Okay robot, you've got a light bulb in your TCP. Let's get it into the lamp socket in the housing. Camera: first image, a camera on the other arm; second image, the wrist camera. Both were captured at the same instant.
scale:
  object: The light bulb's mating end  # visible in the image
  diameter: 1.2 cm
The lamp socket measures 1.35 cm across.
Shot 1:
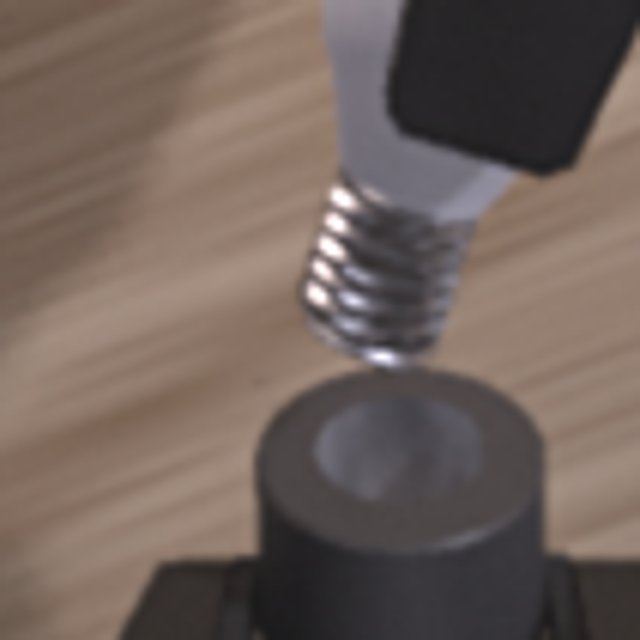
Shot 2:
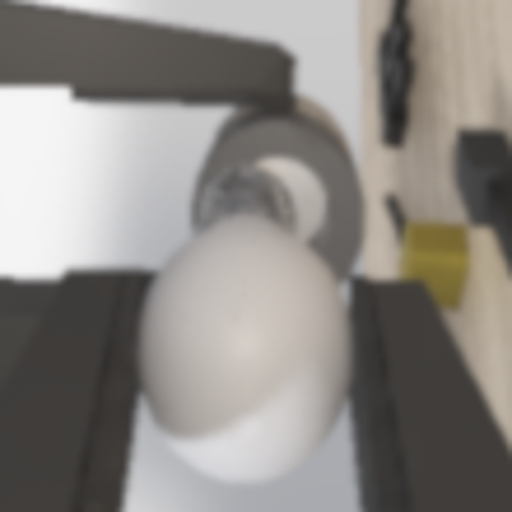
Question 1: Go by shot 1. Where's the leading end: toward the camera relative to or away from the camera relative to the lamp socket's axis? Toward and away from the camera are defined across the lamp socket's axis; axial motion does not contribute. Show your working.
Leading end at (366, 324), lamp socket at (401, 447)
Gap along the axis ≈ 12.3 mm
Pushed straight in, it lands at (366, 477)
Its miss has a component of 30.1 px toward the camera
Scale that way ≈ 8.09 px/mm
Offset = 30.1 / 8.09 = 3.7 mm
So: toward
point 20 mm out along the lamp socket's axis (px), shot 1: (401, 204)
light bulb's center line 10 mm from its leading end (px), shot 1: (405, 202)
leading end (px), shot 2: (247, 210)
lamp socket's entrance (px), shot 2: (278, 214)
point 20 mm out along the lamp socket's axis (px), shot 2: (276, 251)
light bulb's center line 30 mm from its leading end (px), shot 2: (244, 372)
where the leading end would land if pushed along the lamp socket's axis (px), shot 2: (250, 190)
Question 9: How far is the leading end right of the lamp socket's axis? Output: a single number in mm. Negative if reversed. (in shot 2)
-3.7
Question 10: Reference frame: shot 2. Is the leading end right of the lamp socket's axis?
no
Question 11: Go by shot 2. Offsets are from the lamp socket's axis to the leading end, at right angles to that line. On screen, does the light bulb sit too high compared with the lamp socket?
Yes
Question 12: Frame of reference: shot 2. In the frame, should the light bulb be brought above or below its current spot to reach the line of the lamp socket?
Below
